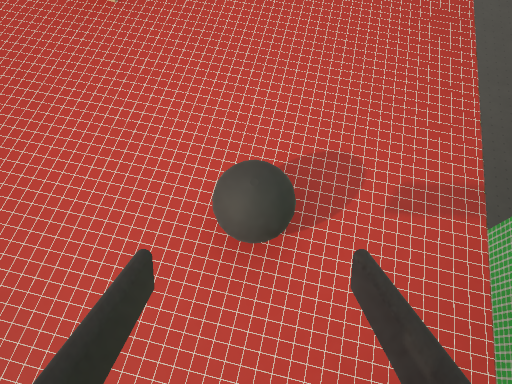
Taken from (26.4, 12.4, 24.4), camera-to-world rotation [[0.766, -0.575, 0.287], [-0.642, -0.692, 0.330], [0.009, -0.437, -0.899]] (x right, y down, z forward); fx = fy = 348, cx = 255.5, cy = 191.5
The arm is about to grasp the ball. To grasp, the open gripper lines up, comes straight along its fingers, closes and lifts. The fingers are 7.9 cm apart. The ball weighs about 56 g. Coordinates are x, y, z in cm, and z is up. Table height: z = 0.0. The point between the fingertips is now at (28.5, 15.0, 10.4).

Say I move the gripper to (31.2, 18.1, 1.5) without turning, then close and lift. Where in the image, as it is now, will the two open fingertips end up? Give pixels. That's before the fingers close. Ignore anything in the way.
(195, 240) and (311, 240)

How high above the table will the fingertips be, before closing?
1.5 cm

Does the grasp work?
No.

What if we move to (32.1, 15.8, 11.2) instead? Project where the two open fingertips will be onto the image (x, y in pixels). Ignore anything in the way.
(212, 196) and (399, 197)

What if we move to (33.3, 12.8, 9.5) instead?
(277, 243) and (453, 243)

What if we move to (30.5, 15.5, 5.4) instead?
(203, 262) and (346, 261)

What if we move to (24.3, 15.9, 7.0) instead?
(83, 330) and (254, 330)

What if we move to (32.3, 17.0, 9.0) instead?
(204, 196) and (366, 196)

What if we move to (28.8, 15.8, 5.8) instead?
(171, 275) and (320, 275)

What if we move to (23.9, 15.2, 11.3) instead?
(30, 347) and (260, 346)

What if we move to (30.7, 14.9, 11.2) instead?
(197, 233) and (394, 233)
